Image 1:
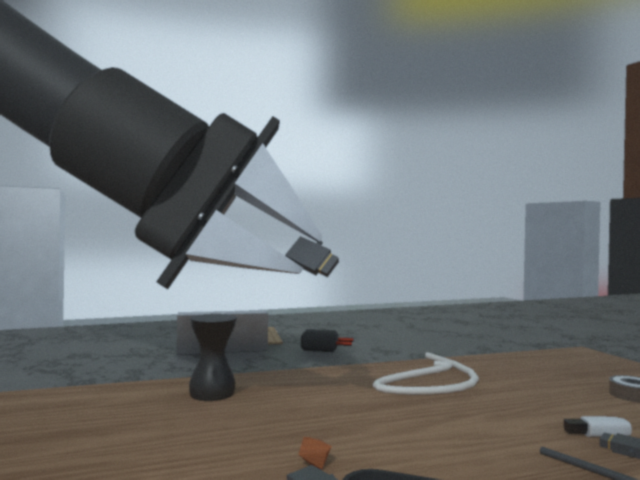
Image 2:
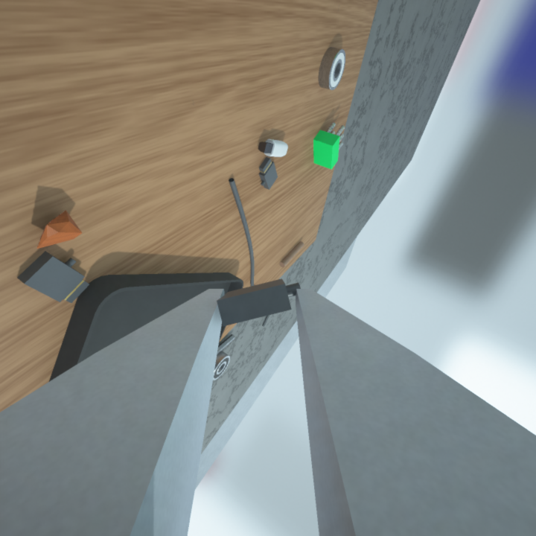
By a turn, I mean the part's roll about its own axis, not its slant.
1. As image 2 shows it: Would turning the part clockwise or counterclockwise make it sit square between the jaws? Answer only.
clockwise

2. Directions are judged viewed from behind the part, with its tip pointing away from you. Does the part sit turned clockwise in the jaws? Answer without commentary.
no

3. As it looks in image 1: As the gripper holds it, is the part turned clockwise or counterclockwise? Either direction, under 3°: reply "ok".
clockwise

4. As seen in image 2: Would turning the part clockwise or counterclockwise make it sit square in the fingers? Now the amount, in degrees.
clockwise, 14°
